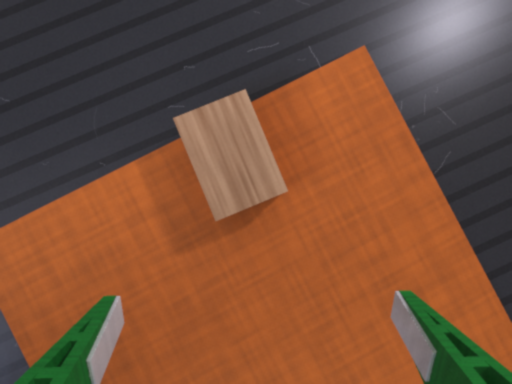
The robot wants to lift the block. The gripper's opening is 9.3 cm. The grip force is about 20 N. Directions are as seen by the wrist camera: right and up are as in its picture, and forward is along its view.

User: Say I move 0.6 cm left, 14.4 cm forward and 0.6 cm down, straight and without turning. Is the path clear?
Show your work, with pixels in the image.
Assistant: Path of the gripper's tip: [259, 306] to [249, 255]
Height above the table: 13.3 cm to -1.2 cm
After 13.1 cm, a finger hits the table at [175, 265].
Answer: No
